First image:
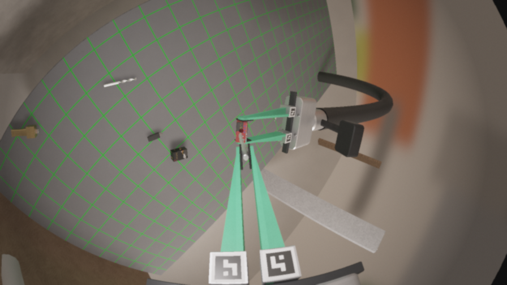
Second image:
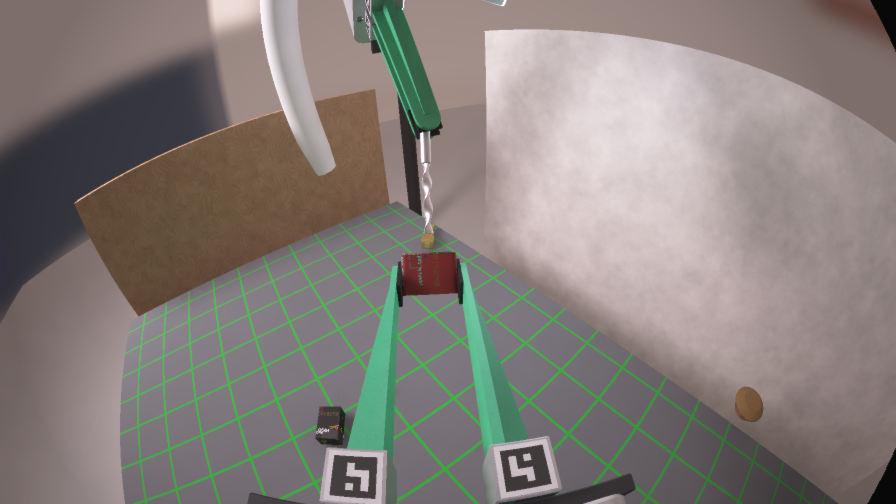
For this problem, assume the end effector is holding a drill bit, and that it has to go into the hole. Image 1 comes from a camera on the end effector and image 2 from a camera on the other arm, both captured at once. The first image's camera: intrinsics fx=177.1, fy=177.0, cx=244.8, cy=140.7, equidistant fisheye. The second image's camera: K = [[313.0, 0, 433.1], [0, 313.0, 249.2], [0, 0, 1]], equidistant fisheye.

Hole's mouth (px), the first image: (241, 130)
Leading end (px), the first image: (240, 134)
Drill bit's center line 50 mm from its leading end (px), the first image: (244, 150)
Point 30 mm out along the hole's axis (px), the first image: (241, 138)
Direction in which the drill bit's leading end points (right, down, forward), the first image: [-0.09, -0.33, 0.94]
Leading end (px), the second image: (428, 233)
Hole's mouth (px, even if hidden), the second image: (433, 253)
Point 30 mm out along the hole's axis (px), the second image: (430, 194)
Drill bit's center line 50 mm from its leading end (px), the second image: (425, 138)
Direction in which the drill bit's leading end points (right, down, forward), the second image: [0.04, 1.00, -0.05]
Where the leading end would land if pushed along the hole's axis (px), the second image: (429, 253)
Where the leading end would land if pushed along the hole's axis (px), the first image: (240, 132)

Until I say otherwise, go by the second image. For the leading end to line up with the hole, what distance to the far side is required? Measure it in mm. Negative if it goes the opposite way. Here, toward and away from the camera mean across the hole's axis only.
-1

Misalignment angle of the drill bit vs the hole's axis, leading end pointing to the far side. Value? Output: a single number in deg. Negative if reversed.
3

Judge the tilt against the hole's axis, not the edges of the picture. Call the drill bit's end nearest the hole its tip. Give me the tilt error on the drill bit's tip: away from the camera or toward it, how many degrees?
Away from the camera, 3°

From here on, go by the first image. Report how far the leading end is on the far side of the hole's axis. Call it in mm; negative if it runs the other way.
2

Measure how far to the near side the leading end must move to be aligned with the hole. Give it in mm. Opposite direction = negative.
2

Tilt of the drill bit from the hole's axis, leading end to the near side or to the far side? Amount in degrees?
0°
